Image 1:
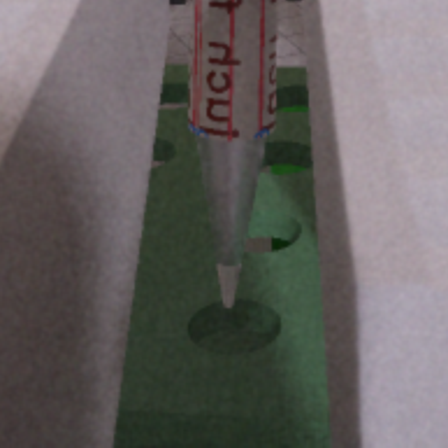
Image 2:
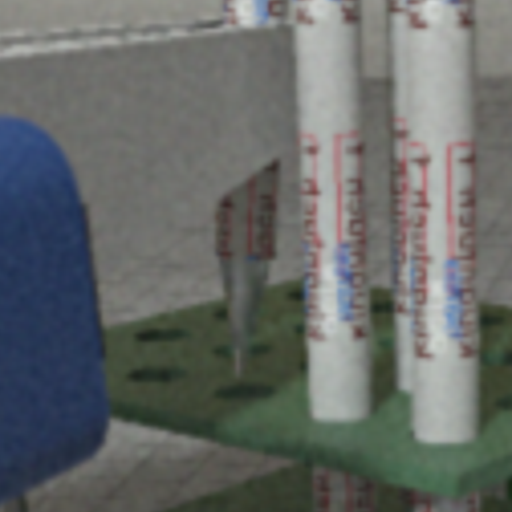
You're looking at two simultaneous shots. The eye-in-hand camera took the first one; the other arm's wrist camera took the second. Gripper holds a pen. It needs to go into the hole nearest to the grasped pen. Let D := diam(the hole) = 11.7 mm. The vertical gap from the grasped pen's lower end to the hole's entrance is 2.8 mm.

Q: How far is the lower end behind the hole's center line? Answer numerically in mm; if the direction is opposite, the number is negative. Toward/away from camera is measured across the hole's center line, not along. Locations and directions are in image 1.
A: -0.4
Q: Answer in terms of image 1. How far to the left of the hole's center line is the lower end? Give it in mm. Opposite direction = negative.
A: +0.7
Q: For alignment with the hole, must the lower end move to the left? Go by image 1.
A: No
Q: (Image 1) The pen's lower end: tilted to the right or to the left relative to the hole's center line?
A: Left
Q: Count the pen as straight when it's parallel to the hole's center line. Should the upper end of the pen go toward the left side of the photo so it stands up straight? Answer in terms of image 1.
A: Yes
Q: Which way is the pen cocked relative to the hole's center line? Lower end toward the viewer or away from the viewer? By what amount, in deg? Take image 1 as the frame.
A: Toward, 5°
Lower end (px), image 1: (228,305)
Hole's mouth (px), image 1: (234,325)
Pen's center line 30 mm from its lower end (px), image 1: (233,54)
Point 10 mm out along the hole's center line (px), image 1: (231,245)
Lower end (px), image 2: (240,377)
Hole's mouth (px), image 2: (246,392)
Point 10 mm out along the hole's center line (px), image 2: (243,337)
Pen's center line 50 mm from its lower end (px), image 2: (252,87)
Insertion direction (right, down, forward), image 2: [0.03, 0.92, 0.38]
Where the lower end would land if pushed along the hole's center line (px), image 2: (241,392)
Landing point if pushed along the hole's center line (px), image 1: (228,328)
